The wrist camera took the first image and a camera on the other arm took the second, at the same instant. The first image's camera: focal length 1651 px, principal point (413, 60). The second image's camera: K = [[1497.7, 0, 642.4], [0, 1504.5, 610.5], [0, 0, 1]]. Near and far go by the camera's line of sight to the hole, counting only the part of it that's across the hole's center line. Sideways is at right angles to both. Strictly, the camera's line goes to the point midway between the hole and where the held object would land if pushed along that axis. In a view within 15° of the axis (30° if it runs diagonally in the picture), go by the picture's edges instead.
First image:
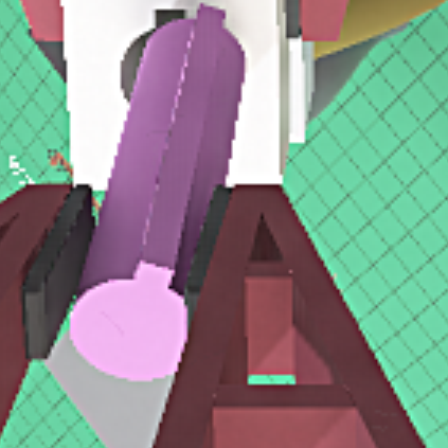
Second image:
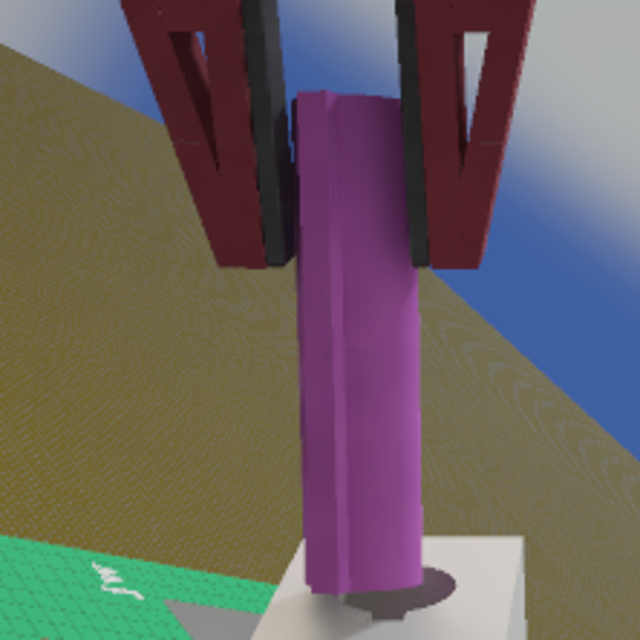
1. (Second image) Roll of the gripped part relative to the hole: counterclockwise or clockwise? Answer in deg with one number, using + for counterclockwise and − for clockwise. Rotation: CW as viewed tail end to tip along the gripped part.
-19
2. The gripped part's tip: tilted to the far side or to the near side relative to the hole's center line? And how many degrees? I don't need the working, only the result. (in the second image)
near side, 14°
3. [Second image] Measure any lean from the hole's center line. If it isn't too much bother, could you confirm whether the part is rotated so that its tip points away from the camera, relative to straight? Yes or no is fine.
No
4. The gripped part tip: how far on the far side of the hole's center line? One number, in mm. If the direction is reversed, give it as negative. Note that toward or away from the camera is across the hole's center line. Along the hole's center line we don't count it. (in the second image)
-1.7
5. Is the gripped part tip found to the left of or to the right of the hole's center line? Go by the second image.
left
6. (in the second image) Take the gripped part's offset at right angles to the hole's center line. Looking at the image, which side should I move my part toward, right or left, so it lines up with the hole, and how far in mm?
Right, 3.2 mm
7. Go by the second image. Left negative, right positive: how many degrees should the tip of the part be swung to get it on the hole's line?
3°
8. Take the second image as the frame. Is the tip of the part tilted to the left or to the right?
The tip is tilted to the left.
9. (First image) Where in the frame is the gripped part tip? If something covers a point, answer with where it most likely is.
(194, 62)
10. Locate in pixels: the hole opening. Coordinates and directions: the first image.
(172, 77)
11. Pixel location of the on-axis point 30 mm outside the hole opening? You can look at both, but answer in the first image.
(132, 169)
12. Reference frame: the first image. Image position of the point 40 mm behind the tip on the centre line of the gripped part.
(145, 284)
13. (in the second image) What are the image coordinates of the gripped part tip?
(364, 581)
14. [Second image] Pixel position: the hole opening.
(396, 587)
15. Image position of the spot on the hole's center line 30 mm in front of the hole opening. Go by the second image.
(376, 298)
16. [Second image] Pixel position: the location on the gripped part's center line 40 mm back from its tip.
(355, 174)
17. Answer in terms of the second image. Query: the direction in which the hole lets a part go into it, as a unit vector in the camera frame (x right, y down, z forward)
[0.00, 0.91, 0.42]
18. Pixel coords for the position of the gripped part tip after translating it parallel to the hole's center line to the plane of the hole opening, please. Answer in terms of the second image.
(365, 596)
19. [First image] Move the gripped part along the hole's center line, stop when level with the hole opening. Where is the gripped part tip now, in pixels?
(196, 58)
